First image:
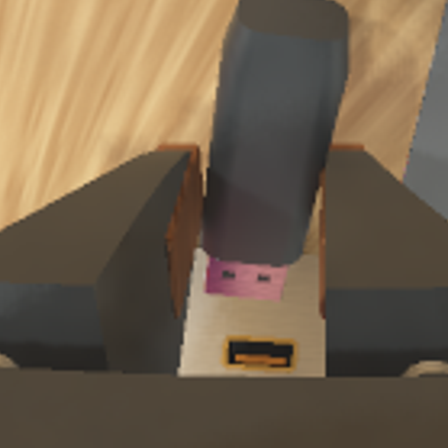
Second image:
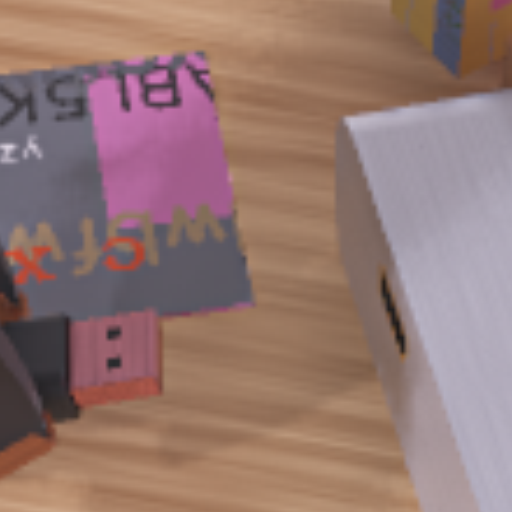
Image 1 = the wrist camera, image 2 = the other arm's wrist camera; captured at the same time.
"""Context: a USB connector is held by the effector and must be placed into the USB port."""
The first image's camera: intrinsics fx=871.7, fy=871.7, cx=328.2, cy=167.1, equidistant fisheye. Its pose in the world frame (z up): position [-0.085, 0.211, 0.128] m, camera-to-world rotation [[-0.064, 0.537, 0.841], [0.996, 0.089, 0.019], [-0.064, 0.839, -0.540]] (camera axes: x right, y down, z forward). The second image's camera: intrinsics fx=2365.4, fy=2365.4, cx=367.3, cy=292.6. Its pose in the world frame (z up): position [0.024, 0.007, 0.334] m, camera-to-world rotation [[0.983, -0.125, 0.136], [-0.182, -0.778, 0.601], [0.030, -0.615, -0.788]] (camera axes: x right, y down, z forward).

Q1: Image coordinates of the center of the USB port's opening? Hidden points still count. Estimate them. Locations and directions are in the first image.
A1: (259, 353)
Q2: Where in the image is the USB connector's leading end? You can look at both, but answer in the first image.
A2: (242, 286)
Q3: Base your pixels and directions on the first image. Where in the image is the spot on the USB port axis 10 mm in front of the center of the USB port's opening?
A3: (255, 334)
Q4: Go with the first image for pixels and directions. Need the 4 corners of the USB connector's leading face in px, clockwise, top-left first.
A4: (205, 271), (280, 279), (280, 302), (203, 294)
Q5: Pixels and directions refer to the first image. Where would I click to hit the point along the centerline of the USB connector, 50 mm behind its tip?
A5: (290, 33)
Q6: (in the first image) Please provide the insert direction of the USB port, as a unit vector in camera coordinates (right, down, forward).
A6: [0.01, 0.54, 0.84]
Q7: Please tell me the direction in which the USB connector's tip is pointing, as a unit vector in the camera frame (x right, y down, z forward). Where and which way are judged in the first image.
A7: [-0.18, 0.68, 0.71]
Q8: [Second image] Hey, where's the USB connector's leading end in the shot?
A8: (159, 351)
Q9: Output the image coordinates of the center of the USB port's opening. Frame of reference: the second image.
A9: (392, 313)
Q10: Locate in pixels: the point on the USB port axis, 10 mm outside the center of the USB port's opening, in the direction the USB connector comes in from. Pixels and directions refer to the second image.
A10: (323, 326)
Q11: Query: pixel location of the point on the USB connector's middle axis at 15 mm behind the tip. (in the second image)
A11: (53, 368)
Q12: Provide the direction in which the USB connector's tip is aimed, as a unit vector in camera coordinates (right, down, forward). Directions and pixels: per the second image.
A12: [0.98, -0.16, -0.09]
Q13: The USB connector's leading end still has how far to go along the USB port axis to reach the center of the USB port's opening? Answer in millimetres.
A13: 33.4 mm
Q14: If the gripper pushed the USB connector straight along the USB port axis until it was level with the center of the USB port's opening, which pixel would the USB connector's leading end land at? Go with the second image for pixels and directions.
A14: (393, 307)
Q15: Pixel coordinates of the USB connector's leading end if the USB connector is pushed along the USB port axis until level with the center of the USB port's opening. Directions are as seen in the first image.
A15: (259, 360)
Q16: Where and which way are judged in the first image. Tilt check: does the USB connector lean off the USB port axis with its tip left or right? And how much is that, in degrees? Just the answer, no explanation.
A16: left, 13°
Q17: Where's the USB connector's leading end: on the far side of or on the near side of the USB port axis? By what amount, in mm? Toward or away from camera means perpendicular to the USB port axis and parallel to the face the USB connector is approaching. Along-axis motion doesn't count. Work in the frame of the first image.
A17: near side, 1.3 mm
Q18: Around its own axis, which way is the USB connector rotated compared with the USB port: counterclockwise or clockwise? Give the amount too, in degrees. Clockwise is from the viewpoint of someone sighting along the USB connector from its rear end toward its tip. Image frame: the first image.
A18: counterclockwise, 4°
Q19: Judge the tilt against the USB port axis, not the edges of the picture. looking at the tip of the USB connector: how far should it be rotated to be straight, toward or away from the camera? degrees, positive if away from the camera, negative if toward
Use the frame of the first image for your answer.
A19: +8°
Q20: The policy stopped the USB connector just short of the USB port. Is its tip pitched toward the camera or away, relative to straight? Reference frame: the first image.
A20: Its tip is pitched toward the camera.
